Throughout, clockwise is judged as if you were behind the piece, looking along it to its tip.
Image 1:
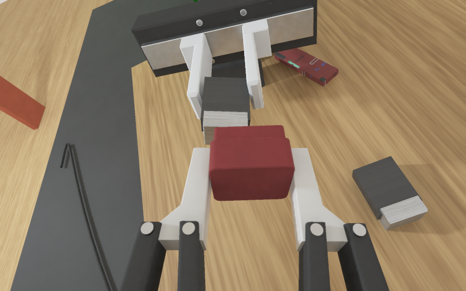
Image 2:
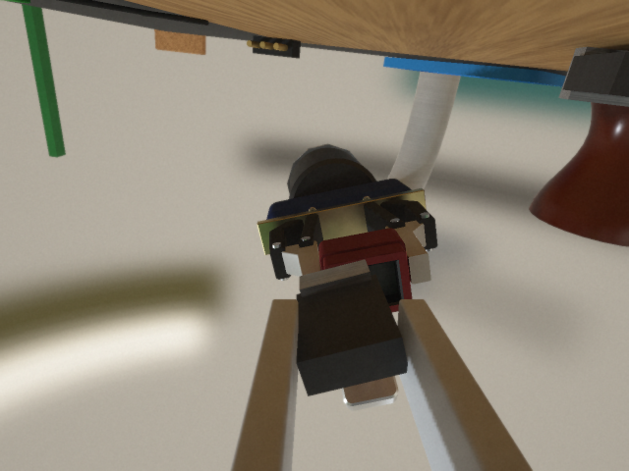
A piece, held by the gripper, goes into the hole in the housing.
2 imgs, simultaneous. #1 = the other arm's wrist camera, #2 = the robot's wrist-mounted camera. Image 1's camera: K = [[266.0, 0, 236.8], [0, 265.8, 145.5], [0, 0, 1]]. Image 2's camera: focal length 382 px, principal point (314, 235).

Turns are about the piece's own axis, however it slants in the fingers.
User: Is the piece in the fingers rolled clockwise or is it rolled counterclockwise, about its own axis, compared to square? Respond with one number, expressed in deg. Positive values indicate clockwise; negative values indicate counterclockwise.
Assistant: -15

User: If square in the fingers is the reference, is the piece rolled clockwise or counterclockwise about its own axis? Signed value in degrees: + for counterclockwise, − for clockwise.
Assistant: +15

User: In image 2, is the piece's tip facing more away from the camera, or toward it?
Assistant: away
